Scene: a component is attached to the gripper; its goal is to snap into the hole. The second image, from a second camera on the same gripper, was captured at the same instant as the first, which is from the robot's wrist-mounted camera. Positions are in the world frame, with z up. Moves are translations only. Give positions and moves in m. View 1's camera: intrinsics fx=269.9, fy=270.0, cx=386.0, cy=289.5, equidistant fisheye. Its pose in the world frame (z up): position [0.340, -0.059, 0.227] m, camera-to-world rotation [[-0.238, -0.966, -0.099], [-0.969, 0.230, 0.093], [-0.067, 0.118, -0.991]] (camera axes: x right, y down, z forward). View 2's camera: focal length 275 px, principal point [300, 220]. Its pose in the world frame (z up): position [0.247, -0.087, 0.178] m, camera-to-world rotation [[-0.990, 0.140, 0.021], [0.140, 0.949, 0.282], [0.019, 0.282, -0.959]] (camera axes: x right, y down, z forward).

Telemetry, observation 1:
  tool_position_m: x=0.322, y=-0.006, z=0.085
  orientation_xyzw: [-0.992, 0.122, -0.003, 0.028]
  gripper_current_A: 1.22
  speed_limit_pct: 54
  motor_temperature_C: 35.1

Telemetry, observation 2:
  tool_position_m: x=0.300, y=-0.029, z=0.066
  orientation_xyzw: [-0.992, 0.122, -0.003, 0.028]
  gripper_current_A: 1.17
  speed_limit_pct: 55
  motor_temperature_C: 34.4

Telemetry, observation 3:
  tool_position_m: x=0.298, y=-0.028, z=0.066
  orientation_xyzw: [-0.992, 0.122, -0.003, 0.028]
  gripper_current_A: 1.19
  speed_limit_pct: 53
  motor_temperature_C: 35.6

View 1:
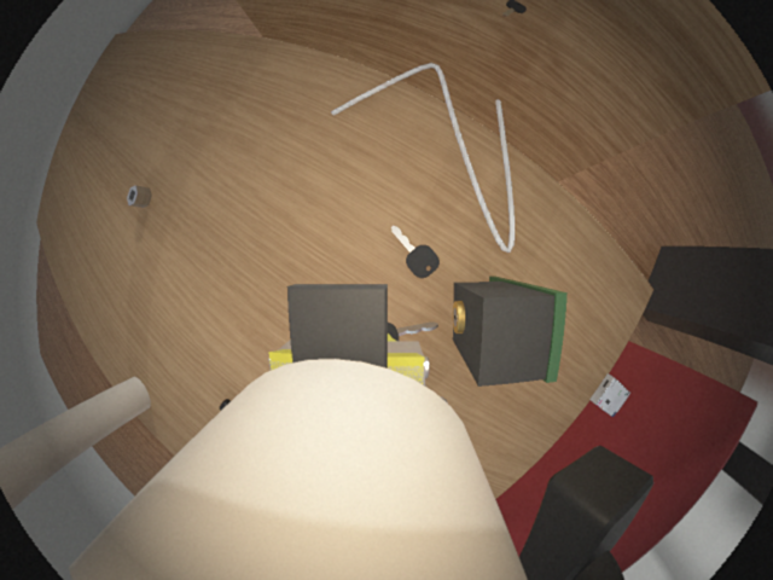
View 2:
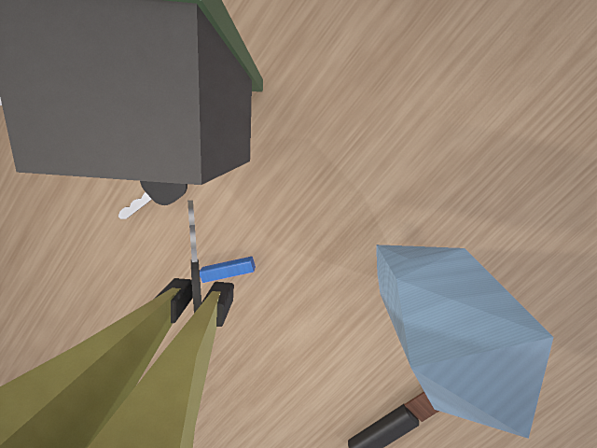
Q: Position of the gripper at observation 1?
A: x=0.322, y=-0.006, z=0.085

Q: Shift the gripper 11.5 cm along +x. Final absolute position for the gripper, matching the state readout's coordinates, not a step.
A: x=0.413, y=-0.028, z=0.066
